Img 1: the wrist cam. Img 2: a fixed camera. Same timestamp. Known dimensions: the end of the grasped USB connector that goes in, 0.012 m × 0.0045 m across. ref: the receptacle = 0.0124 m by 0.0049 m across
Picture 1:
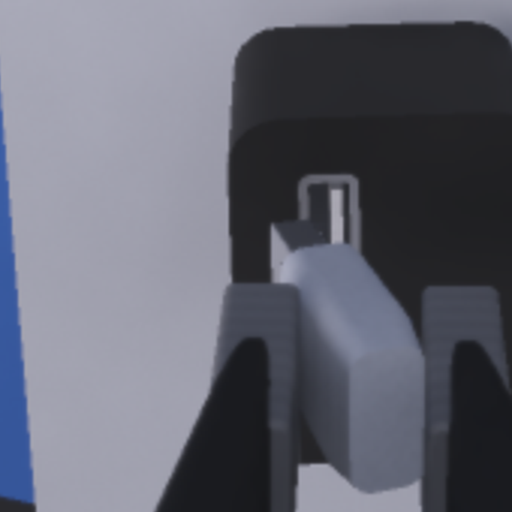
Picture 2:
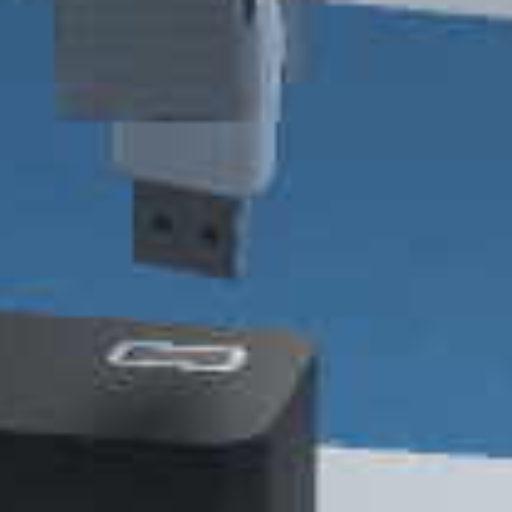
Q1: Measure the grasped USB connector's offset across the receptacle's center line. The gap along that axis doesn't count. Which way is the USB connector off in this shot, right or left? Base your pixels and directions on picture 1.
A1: It's off to the left.

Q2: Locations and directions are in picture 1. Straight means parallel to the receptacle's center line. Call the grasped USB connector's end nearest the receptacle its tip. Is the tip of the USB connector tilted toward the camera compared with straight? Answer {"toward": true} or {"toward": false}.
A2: {"toward": false}

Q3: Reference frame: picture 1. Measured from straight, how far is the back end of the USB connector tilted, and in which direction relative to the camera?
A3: 8°, toward the camera

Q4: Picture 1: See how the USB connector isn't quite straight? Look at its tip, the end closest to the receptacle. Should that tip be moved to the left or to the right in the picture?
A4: Right

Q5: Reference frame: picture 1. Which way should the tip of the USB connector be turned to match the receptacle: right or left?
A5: Right
